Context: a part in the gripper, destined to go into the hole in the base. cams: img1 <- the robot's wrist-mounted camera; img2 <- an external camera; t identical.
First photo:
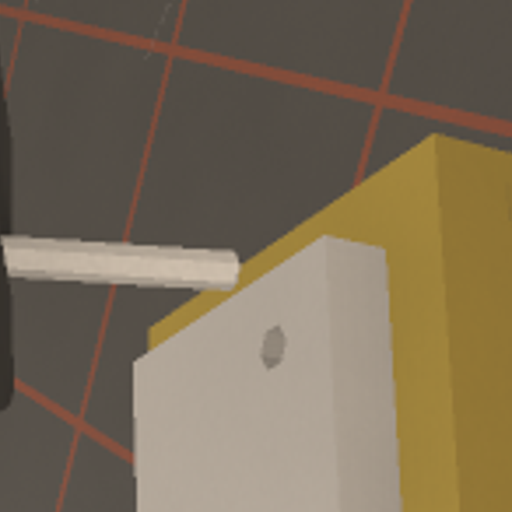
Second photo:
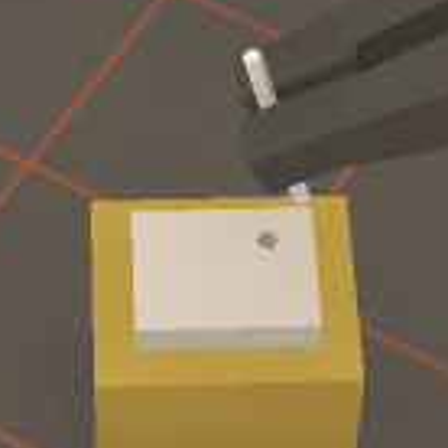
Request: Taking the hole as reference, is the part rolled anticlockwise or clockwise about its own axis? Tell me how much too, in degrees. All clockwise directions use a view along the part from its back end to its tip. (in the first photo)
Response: Hard to tell from this view: somewhere between 14 degrees clockwise and 27 degrees anticlockwise. I'd look again from closer, or from another side.
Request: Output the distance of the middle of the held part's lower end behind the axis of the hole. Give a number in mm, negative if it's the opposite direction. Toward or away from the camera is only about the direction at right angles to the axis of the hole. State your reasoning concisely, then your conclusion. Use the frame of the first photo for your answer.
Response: The first photo: tip at [234, 271], hole at [273, 347]
The second photo: tip at [301, 198], hole at [267, 240]
Let g be the gap along the axis, d the offset away from the first photo's camera, and s the offset downward in the first photo
s ≈ -5.6 mm
In the first photo it looks 4.3 mm out along the axis: 0.85 g + 0.53 d + 0.01 s = 4.3
In the second photo it looks 5.4 mm across the axis (right is positive): -0.94 d - 0.34 s = 5.4
Solving: g = 7.4 mm, d = -3.7 mm
Answer: -3.7
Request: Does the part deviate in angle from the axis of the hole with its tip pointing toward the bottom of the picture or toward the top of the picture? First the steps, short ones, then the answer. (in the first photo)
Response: Tip at [234, 271]
10 mm back along its center line: [117, 263]
If it were straight, that would be at [129, 249]
The difference has a component of 15.9 px toward the bottom of the picture
At about 12.64 px/mm, that's 15.9 / 12.64 = 1.3 mm
Its back end leans asin(1.3 / 10) = 7° that way, so its tip points toward the top of the picture
Answer: up
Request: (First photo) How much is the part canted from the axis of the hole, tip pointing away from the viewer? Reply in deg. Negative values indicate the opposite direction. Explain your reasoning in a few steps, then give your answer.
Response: If it were straight, the part would be seen about 60° from end-on
It's seen about 72° from end-on
Its back end leans 72 - 60 = 12° away from the viewer, so its tip points toward the viewer
Answer: -12
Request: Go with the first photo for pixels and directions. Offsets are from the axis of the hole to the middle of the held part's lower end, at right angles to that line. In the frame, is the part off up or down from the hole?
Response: up
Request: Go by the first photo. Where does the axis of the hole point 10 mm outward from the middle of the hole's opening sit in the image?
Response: [173, 328]
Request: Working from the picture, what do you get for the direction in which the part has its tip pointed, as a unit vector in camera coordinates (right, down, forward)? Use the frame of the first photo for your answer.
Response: [0.97, 0.01, 0.25]
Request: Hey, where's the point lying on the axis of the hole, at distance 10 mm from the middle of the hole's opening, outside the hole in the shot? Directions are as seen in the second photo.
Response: [270, 205]
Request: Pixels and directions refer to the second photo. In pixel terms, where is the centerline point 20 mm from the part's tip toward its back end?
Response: [278, 131]
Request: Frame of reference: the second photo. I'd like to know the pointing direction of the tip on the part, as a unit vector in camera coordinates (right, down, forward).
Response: [0.23, 0.57, 0.79]
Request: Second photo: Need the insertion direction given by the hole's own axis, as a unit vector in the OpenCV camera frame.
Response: [-0.01, 0.61, 0.79]
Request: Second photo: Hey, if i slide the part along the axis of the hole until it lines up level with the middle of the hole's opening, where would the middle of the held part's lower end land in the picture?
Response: [299, 224]
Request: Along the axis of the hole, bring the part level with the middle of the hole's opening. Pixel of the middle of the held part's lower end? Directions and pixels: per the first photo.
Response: [309, 287]
